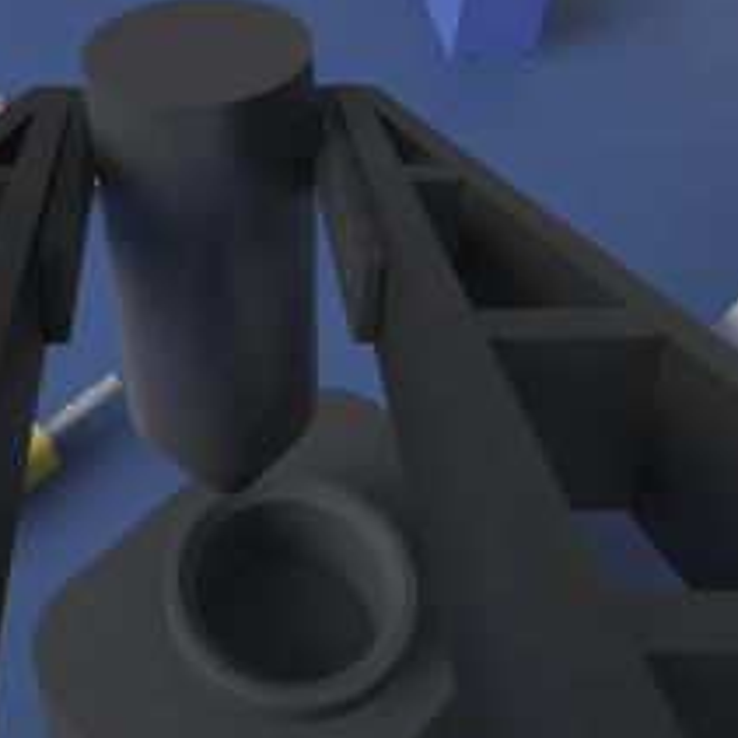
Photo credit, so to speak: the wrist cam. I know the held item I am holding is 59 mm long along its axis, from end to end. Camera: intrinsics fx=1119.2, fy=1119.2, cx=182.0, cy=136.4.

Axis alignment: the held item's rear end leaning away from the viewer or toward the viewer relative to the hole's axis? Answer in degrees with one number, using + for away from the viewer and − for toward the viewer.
5.4
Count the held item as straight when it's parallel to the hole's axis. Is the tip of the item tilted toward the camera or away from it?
toward
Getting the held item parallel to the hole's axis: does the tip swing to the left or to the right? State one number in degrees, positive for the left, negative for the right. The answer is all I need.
4.9
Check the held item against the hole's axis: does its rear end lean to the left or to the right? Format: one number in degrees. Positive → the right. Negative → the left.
-4.9
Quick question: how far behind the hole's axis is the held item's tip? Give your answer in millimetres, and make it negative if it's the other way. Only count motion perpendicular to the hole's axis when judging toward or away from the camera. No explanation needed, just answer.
3.6
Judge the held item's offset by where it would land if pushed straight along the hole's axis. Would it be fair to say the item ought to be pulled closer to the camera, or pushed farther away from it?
pulled
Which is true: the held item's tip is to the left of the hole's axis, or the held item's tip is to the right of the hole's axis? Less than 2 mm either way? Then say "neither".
Left
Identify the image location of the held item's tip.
[229, 472]
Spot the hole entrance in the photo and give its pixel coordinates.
[291, 576]
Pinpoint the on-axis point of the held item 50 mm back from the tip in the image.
[202, 124]
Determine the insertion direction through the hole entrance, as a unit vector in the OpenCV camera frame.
[0.00, 0.78, 0.62]
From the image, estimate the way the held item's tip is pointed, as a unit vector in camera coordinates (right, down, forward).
[0.07, 0.84, 0.54]
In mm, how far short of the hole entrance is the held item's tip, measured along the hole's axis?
15.7 mm
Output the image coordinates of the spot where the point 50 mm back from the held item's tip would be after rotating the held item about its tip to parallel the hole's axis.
[241, 154]
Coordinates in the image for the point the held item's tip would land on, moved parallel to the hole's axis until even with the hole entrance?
[226, 543]
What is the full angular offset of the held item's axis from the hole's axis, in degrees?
7.3 degrees
